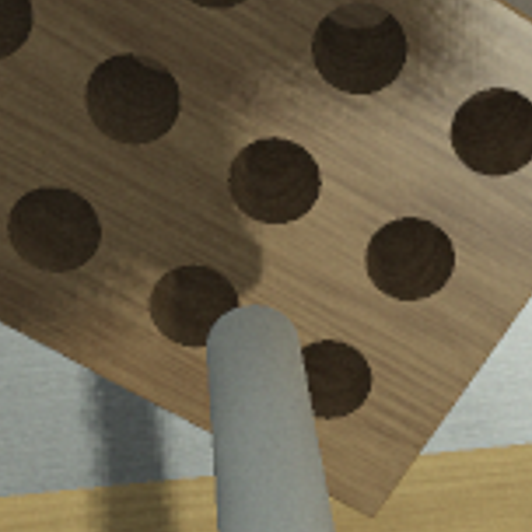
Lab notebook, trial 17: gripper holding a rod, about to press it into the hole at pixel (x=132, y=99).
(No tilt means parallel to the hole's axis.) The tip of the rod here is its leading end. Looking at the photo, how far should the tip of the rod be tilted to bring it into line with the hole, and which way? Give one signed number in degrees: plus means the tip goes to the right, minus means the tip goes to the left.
6°
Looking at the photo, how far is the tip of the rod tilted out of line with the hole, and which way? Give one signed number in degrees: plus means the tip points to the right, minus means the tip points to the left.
-6°
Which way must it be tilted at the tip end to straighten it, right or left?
right
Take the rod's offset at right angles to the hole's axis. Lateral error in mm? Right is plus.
21 mm
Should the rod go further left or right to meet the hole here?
left
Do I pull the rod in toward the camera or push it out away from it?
Pull it in toward the camera, 19 mm.
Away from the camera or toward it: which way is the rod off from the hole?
away
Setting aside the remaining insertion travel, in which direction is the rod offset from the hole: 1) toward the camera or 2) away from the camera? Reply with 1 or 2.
2
